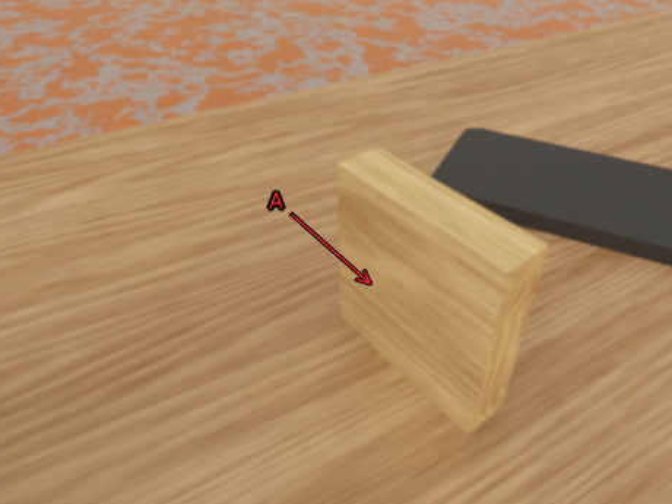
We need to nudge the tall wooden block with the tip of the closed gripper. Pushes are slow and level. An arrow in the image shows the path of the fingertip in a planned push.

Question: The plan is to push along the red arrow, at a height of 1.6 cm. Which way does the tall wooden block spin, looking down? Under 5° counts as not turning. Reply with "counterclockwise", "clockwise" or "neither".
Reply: neither
